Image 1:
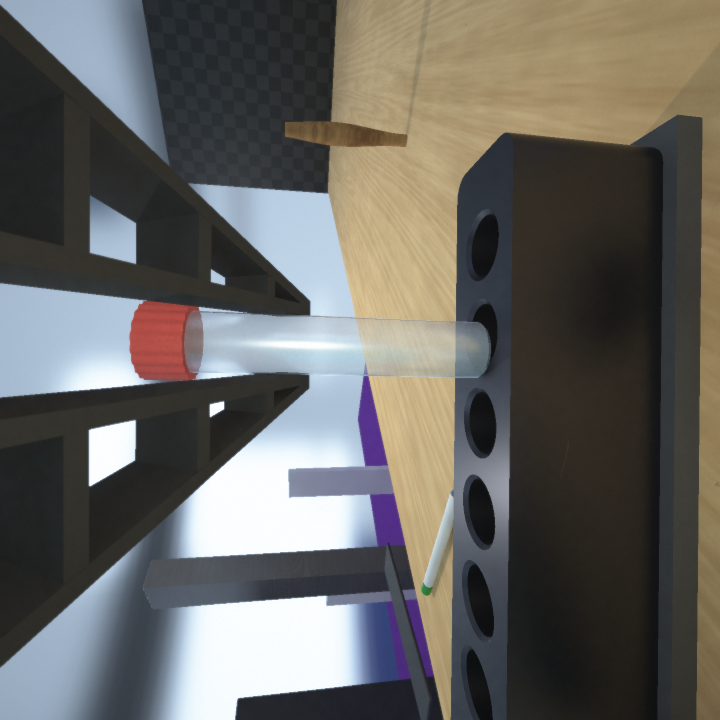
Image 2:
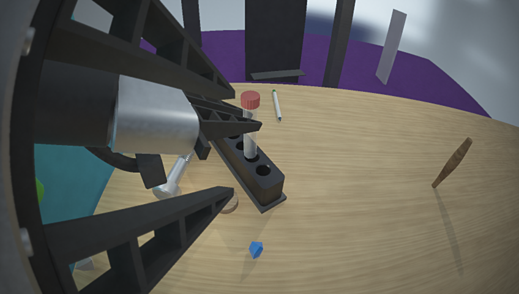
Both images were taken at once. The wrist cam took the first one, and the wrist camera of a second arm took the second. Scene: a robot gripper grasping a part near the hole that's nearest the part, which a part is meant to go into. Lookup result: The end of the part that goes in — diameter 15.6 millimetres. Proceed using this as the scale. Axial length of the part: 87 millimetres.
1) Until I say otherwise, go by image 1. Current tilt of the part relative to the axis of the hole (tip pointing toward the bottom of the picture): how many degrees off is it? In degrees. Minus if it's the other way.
0.8
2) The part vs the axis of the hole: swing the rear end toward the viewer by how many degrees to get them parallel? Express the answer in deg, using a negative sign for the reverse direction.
0.1
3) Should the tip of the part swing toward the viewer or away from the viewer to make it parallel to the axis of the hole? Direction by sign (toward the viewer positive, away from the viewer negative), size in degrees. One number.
-0.1
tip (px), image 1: [478, 350]
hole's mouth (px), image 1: [479, 334]
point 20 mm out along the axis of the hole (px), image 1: [410, 332]
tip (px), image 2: [250, 154]
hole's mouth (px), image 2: [252, 156]
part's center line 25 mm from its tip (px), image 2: [250, 140]
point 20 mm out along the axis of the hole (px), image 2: [252, 145]
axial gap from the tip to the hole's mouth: 0.2 mm
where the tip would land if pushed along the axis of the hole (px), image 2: [250, 154]
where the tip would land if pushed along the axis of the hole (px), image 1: [479, 350]
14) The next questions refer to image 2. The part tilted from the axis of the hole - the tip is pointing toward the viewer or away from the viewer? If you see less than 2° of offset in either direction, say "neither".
neither
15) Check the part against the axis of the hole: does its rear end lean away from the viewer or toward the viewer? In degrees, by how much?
0.6° toward
